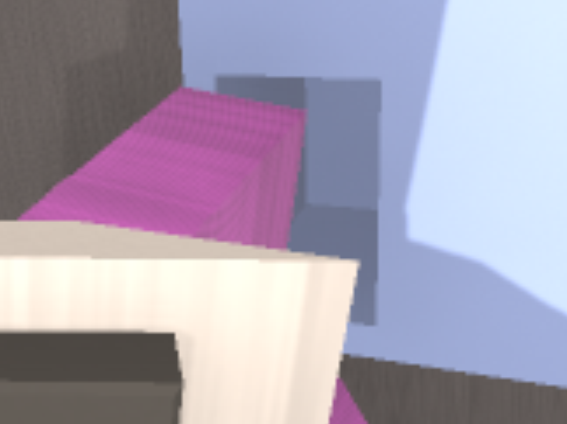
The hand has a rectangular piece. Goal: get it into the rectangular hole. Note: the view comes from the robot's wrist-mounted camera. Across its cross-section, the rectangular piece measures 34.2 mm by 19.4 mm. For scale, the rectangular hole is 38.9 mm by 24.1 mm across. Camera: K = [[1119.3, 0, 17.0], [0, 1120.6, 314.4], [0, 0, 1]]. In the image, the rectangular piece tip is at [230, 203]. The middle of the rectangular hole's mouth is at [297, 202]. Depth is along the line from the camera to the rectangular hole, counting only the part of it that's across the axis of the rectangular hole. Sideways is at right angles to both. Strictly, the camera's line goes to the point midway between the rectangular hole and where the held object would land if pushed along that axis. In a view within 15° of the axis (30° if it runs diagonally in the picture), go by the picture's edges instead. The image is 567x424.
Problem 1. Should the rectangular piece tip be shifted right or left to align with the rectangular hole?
Right
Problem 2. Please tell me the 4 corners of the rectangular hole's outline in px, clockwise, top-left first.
[215, 74], [381, 79], [376, 326], [226, 305]
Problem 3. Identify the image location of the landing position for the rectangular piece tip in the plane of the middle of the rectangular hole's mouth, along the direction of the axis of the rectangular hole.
[233, 199]
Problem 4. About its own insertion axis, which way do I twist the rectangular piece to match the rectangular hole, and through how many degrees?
Counterclockwise, through 9 degrees.
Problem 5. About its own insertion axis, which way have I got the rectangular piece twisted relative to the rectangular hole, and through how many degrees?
Clockwise, through 9 degrees.
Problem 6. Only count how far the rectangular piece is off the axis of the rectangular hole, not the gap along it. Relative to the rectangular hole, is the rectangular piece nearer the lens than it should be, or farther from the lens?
Farther
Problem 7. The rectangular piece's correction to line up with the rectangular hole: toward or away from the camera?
Toward
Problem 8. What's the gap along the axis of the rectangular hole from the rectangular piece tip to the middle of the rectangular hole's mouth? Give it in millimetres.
1 mm
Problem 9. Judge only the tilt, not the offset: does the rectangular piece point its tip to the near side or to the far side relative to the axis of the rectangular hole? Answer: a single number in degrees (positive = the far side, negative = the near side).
0
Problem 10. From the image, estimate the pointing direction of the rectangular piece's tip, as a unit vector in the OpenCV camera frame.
[0.50, -0.47, 0.73]
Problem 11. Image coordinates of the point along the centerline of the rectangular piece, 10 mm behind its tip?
[206, 229]
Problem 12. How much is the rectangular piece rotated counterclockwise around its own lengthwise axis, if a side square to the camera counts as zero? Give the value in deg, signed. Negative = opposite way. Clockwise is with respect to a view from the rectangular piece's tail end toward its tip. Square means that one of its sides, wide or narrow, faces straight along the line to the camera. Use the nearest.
32
